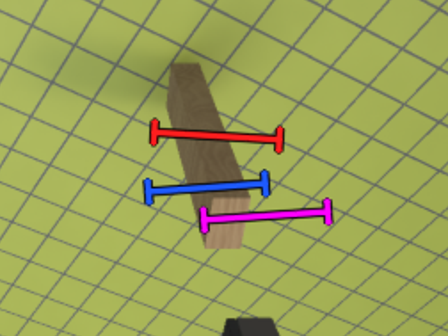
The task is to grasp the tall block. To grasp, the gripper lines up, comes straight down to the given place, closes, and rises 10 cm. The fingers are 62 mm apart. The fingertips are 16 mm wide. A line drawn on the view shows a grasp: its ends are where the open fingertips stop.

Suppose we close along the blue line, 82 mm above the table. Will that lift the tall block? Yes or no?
Yes
